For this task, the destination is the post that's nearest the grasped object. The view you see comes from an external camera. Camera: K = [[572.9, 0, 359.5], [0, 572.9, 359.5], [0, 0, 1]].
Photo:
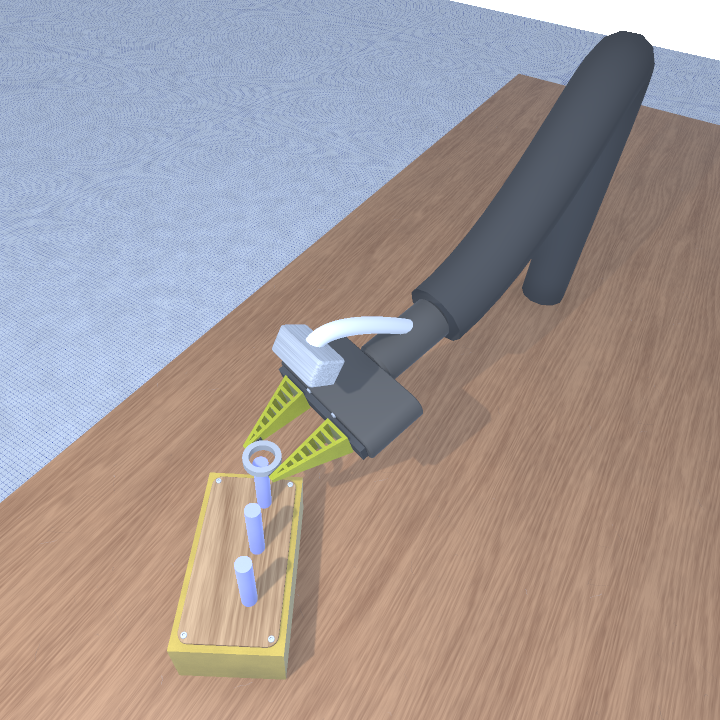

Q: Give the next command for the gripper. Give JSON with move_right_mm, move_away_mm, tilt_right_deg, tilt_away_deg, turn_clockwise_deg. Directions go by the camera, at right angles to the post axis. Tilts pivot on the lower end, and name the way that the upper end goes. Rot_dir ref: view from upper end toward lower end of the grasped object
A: {"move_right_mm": -1.8, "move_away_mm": -0.8, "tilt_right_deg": 0, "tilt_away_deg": 0, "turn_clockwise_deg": 0}
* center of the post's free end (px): (260, 463)
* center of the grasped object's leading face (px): (262, 460)
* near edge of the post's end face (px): (261, 469)
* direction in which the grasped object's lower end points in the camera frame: [-0.06, 0.70, 0.71]
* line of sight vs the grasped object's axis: 34.8°
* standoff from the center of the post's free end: 1 mm
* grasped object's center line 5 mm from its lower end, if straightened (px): (262, 457)
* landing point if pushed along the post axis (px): (262, 461)
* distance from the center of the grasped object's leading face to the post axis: 2 mm
